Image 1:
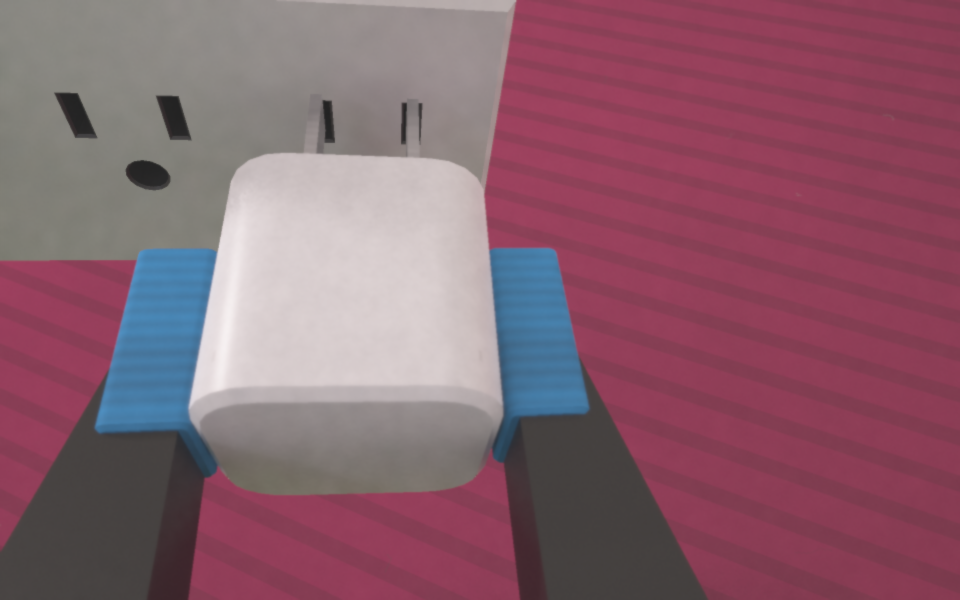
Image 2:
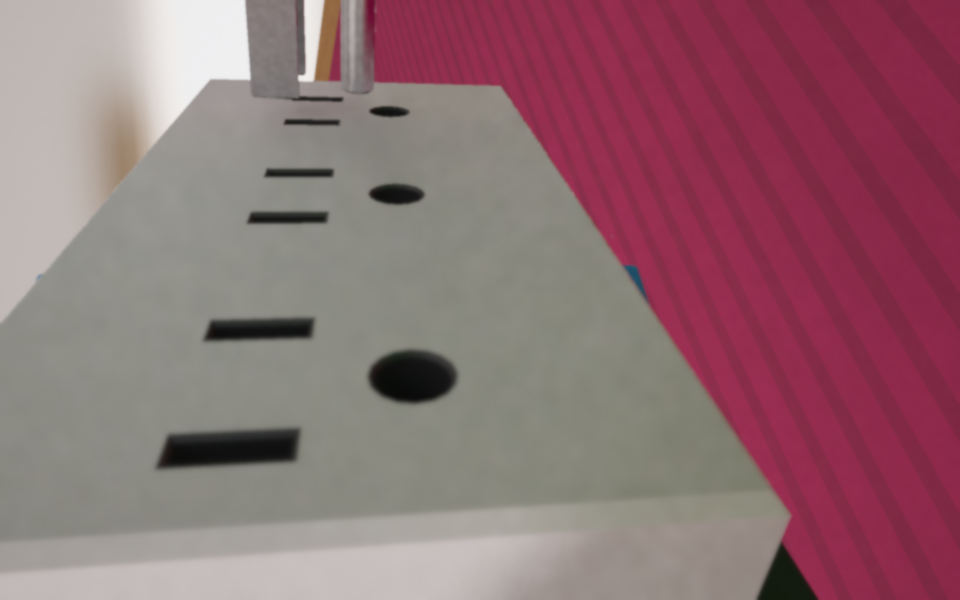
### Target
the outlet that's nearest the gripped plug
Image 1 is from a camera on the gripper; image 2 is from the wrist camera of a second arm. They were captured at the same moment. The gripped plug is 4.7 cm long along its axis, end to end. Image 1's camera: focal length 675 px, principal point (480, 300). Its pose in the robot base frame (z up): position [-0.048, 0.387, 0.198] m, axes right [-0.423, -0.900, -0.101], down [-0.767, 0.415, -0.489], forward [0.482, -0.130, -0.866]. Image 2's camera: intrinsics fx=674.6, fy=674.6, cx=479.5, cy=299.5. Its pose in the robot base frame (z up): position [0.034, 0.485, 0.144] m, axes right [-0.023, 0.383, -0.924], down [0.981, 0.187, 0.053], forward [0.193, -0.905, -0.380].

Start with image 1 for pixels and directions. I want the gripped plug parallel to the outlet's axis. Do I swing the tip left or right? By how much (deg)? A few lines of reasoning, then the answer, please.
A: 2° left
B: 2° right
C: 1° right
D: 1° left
Tip at (366, 140)
30 mm back along its center line: (359, 318)
If it were straight, that would be at (366, 312)
The difference has a component of 7.5 px left
At about 8.56 px/mm, that's 7.5 / 8.56 = 0.9 mm
Its tail end leans asin(0.9 / 30) = 2° that way, so its tip points right
Answer: A
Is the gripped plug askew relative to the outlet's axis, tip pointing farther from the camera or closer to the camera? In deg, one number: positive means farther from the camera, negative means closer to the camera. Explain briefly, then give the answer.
If it were straight, the gripped plug would be seen about 41° from end-on
It's seen about 44° from end-on
Its tail end leans 44 - 41 = 3° farther from the camera, so its tip points closer to the camera
Answer: -3
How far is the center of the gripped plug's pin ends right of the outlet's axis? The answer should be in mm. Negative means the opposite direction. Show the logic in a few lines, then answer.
Tip at (366, 140), outlet at (368, 150)
Gap along the axis ≈ 3.3 mm
Pushed straight in, it lands at (366, 125)
Its miss has a component of 1.9 px left
Scale that way ≈ 6.8 px/mm
Offset = 1.9 / 6.8 = 0.3 mm
Answer: -0.3
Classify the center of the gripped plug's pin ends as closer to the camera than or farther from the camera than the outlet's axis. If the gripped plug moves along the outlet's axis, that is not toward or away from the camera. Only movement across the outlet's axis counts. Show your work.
Image 1: tip at (366, 140), outlet at (368, 150)
Image 2: tip at (316, 87), outlet at (350, 110)
Let g be the gap along the axis, d the offset away from image 1's camera, and s the offset to the right in image 1
s ≈ -0.3 mm
In image 1 it looks -1.3 mm out along the axis: 0.67 g + 0.75 d = -1.3
In image 2 it looks 3.2 mm out along the axis: 0.96 g - 0.01 d + 0.26 s = 3.2
Solving: g = 3.4 mm, d = -4.7 mm
Answer: Closer
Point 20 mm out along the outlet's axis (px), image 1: (368, 251)
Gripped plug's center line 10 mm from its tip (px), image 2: (315, 15)
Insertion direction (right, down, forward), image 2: [-0.06, 0.86, 0.51]
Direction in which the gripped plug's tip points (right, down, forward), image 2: [-0.11, 0.84, 0.53]
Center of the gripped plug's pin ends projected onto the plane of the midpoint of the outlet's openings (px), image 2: (318, 110)
